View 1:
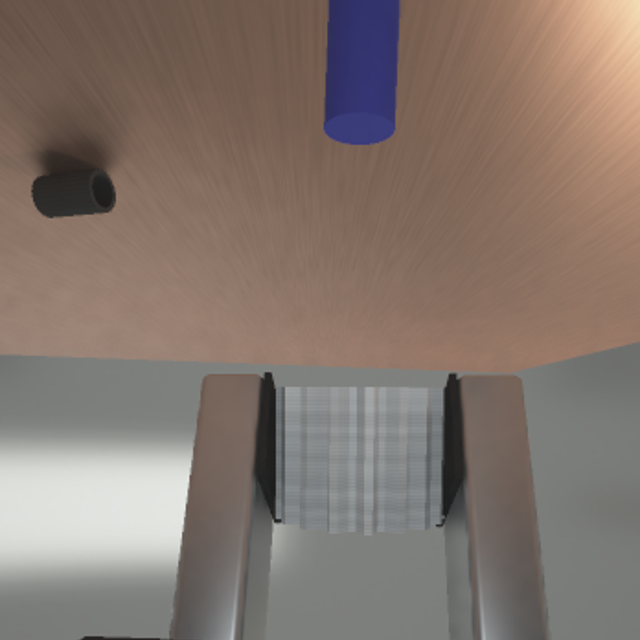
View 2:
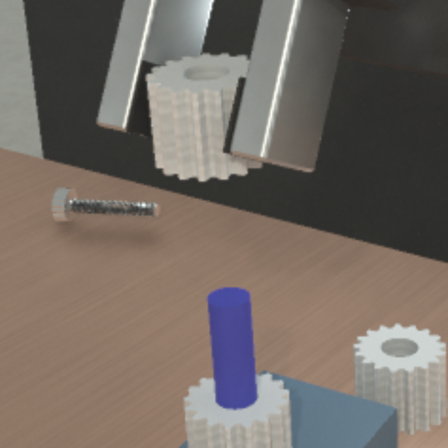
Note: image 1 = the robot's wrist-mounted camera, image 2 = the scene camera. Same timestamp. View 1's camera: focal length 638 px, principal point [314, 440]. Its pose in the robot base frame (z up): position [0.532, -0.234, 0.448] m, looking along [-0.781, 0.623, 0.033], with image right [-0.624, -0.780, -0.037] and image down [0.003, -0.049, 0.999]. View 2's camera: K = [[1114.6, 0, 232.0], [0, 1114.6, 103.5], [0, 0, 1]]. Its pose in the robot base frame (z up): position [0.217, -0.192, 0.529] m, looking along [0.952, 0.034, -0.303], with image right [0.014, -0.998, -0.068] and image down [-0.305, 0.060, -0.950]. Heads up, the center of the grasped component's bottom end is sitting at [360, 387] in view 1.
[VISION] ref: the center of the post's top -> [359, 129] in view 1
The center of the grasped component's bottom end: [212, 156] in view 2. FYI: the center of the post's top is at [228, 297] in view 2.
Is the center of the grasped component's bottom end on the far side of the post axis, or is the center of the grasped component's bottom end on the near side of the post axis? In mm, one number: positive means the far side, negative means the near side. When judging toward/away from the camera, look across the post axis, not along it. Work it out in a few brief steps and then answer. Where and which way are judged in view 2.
View 2: leading end at [212, 156], post at [228, 297]
View 1: leading end at [360, 387], post at [359, 129]
Let g be the gap along the axis, d the offset away from view 2's camera, and s the offset to the right in view 2
s ≈ -1.2 mm
In view 2 it looks 31.2 mm out along the axis: 0.89 g + 0.46 d = 31.2
In view 1 it looks 35.6 mm out along the axis: 0.91 g - 0.32 d - 0.26 s = 35.6
Solving: g = 37.3 mm, d = -4.3 mm
So: -4.3

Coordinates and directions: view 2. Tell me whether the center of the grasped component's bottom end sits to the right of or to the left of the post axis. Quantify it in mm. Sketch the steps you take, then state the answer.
Leading end at [212, 156], post at [228, 297]
Gap along the axis ≈ 37.3 mm
Pushed straight on, it lands at [224, 305]
Its miss has a component of 5.0 px left
Scale that way ≈ 4.24 px/mm
Offset = 5.0 / 4.24 = 1.2 mm
So: left, 1.2 mm

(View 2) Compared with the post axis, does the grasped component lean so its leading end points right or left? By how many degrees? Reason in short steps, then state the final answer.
Leading end at [212, 156]
20 mm back along its center line: [205, 72]
If it were straight, that would be at [206, 71]
The difference has a component of 0.5 px left
At about 4.58 px/mm, that's 0.5 / 4.58 = 0.1 mm
Its back end leans asin(0.1 / 20) = 0° that way
So: 0°

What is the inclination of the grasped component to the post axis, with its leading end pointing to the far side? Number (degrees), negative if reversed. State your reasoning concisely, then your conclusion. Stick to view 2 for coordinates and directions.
If it were straight, the grasped component would be seen about 70° from end-on
It's seen about 67° from end-on
Its back end leans 70 - 67 = 3° to the near side, so its leading end points to the far side
So: 3
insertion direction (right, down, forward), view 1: [0.04, -1.00, -0.03]
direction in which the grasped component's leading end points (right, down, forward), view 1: [0.01, -1.00, -0.08]
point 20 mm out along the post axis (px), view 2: [222, 219]
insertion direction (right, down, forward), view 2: [0.07, 0.95, 0.30]
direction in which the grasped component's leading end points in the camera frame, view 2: [0.07, 0.93, 0.35]
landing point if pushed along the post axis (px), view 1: [369, 141]
